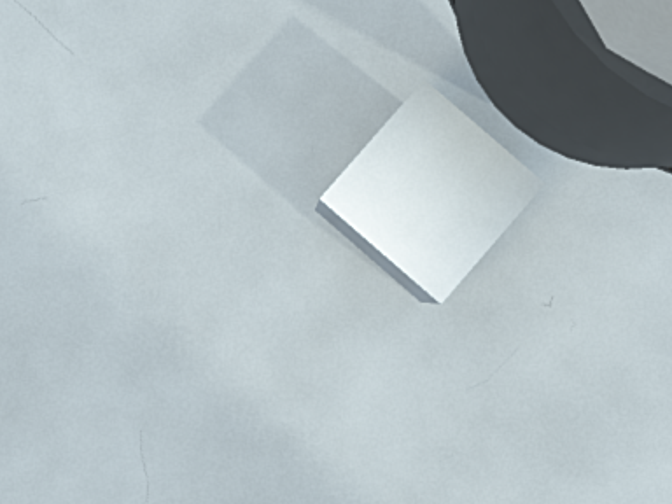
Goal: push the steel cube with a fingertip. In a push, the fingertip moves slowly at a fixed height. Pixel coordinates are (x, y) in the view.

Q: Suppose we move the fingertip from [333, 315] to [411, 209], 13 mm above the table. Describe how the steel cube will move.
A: It slides along with almost no turn.
